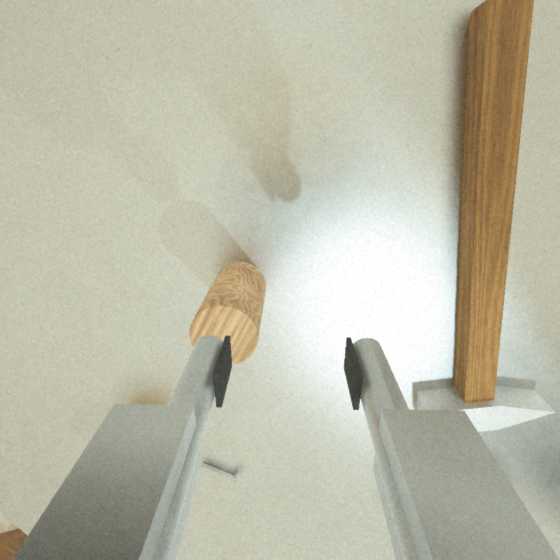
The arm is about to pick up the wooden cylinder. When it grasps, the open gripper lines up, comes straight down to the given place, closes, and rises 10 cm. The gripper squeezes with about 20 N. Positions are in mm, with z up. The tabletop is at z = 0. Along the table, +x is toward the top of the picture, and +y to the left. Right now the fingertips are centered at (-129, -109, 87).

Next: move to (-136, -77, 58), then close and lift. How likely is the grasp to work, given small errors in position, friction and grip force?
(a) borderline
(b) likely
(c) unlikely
b

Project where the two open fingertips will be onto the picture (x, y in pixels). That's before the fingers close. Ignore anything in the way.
(179, 328) and (272, 329)

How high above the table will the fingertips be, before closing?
58 mm
